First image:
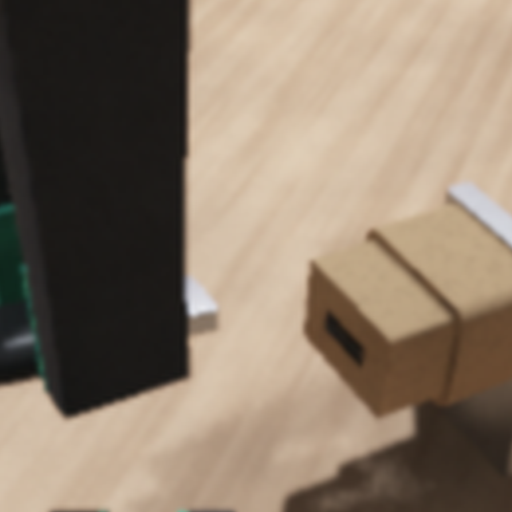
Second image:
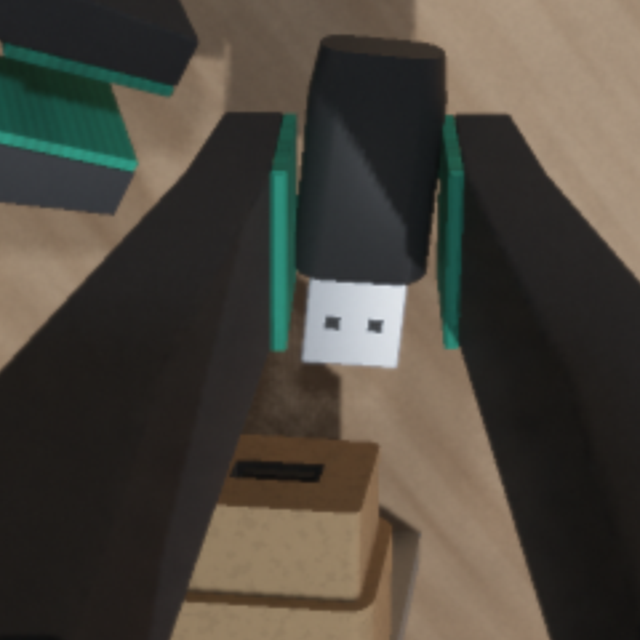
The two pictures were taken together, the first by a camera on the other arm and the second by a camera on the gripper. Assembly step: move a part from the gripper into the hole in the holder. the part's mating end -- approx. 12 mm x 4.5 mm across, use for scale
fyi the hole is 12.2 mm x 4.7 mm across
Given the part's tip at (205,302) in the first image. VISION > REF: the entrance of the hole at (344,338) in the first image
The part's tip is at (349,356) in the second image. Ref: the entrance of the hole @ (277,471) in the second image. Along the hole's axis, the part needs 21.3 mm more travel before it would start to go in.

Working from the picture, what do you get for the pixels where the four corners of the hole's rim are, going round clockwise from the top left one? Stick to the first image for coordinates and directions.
(326,308), (364,349), (362,369), (324,328)
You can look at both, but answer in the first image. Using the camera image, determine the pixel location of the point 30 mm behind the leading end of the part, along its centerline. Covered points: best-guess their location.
(28,339)
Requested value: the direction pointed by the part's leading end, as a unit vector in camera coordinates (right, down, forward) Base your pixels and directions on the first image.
[0.91, -0.23, 0.35]
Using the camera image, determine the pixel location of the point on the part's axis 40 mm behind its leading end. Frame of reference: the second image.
(382,56)
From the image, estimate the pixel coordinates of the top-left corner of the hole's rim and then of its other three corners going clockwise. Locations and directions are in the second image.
(237,459), (325,464), (318,483), (228,477)
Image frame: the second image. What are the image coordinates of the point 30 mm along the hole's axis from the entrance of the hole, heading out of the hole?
(277,263)
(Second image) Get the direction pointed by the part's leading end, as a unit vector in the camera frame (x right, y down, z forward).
[-0.13, 0.96, 0.26]
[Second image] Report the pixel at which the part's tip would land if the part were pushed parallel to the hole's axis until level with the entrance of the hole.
(347,507)
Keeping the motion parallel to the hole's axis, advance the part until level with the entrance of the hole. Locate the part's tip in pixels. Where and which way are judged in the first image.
(314,268)
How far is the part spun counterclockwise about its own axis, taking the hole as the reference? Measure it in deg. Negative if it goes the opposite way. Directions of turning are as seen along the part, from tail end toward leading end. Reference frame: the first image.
8.7
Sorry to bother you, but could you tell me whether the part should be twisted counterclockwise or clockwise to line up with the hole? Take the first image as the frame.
Clockwise
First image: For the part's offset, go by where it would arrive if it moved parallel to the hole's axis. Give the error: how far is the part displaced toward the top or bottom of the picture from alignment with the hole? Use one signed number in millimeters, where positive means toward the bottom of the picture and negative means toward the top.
-13.1 mm
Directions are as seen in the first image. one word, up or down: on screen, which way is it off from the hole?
up
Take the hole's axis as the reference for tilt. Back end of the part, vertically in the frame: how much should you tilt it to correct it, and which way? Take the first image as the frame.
5.4°, down
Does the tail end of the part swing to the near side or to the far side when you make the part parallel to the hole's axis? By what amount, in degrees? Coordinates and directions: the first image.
near side, 2.2°
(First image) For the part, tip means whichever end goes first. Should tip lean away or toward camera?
away
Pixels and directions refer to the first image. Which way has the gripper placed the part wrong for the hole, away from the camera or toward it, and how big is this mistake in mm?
Away from the camera, 2.5 mm.
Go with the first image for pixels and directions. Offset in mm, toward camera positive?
-2.5 mm
